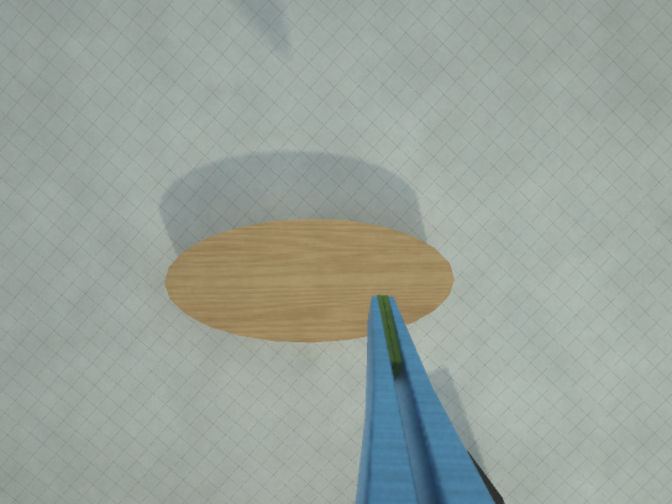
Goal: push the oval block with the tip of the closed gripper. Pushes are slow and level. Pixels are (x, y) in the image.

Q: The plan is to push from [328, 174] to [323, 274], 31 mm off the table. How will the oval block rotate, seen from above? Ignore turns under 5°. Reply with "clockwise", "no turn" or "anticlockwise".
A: clockwise
